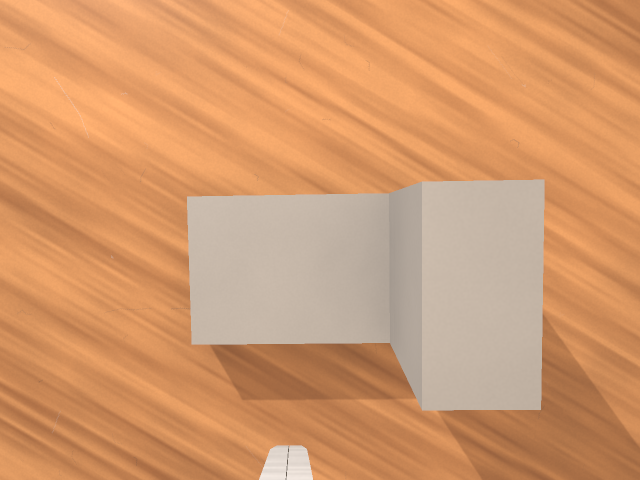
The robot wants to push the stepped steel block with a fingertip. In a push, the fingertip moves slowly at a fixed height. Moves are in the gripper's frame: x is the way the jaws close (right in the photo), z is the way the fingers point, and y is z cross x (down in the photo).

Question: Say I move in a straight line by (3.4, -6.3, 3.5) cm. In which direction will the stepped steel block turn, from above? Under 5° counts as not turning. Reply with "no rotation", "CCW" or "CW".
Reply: CW

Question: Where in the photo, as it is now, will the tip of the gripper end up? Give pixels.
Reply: (428, 152)

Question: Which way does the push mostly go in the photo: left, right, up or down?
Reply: up

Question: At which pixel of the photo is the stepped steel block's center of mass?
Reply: (382, 272)
